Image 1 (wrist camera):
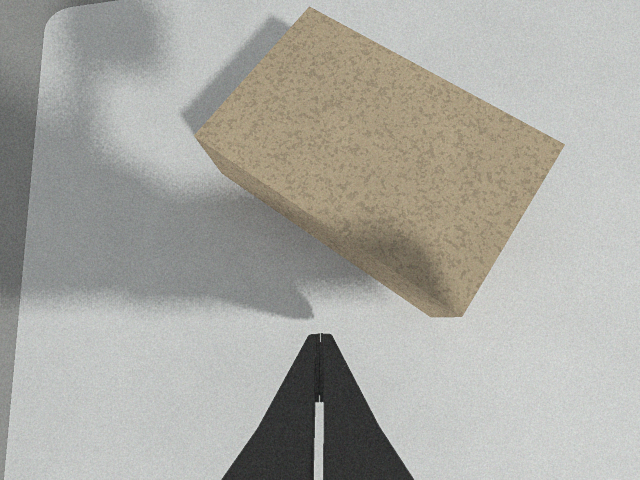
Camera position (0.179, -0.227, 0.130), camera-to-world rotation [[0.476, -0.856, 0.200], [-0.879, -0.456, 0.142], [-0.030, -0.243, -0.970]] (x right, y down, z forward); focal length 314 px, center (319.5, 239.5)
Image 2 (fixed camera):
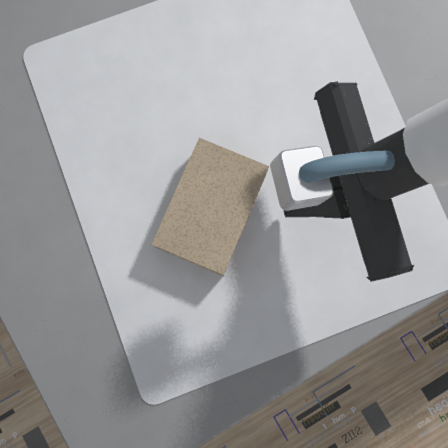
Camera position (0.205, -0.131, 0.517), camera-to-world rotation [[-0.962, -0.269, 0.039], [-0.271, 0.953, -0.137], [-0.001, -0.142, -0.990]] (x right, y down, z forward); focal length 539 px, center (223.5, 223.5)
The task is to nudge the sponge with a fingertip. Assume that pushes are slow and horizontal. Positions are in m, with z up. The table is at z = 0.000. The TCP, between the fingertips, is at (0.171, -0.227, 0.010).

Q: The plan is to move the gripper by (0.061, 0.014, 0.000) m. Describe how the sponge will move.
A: It slides along with almost no turn.

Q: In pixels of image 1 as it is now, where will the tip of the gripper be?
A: (361, 183)

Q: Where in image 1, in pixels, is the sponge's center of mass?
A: (369, 161)

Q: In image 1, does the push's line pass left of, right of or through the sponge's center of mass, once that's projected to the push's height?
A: Through it

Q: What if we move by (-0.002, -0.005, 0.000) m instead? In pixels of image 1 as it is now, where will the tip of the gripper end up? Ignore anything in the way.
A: (330, 350)

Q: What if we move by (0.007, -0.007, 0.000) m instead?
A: (344, 330)
